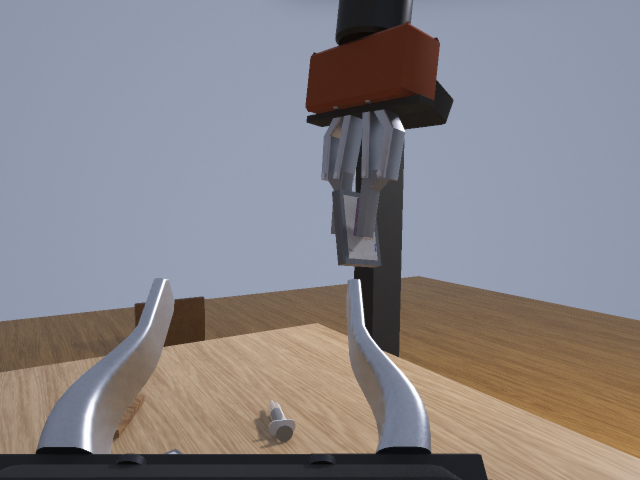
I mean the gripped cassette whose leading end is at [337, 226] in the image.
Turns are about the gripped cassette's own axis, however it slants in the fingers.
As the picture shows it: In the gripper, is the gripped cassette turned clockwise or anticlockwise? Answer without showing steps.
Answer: Anticlockwise
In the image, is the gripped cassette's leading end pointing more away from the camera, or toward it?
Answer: Toward
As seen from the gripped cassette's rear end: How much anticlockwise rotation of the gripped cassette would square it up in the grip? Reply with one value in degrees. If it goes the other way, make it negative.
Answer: 16
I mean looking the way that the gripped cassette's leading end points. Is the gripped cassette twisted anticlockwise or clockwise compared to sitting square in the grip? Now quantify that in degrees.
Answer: 16° clockwise
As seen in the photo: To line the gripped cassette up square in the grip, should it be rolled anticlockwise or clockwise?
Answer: Clockwise
